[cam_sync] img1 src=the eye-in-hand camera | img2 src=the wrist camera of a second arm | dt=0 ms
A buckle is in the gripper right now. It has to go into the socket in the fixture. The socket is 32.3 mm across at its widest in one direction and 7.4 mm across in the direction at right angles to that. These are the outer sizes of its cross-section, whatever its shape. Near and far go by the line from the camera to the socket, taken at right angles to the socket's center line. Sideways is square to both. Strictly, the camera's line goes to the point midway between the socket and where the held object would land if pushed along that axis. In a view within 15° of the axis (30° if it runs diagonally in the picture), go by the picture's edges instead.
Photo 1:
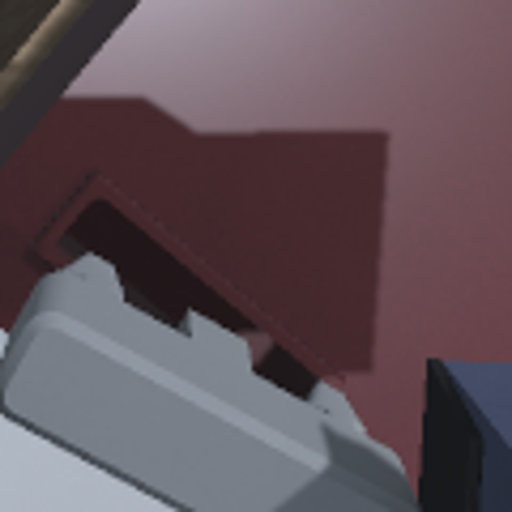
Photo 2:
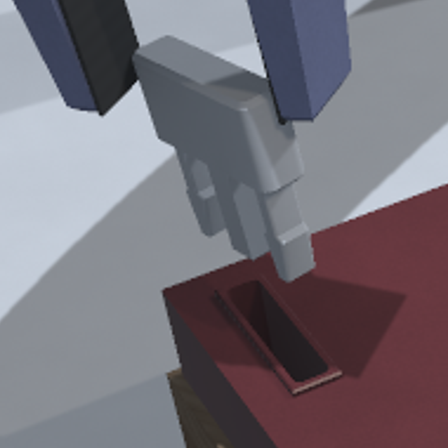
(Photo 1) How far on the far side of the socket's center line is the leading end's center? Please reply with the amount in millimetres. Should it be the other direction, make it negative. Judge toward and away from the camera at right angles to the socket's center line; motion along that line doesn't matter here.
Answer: -2
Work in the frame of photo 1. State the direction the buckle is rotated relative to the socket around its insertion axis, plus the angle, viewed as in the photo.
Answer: counterclockwise, 12°
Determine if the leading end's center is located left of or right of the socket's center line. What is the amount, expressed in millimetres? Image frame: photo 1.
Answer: left, 1 mm
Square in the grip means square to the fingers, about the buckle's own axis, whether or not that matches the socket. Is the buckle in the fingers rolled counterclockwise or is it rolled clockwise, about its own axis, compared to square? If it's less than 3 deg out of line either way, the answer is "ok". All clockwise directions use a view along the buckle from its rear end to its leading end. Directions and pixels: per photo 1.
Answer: clockwise
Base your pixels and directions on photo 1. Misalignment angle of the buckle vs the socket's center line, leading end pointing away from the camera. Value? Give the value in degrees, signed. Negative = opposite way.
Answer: 6
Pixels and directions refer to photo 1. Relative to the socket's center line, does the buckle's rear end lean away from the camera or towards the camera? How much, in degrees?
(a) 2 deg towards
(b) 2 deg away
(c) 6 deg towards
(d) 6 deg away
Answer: c
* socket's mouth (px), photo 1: (192, 318)
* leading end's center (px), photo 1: (201, 352)
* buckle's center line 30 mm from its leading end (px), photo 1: (209, 447)
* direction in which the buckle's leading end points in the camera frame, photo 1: [0.01, -0.31, 0.95]
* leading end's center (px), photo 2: (257, 248)
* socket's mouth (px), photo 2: (276, 329)
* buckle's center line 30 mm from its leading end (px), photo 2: (211, 94)
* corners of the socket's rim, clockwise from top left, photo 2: (223, 290), (257, 278), (331, 370), (296, 384)
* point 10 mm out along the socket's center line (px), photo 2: (268, 287)
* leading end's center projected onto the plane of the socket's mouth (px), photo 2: (270, 322)
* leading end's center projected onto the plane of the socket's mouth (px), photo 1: (174, 303)
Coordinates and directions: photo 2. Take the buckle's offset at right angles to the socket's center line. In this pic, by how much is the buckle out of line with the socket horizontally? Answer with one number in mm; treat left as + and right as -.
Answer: +1 mm
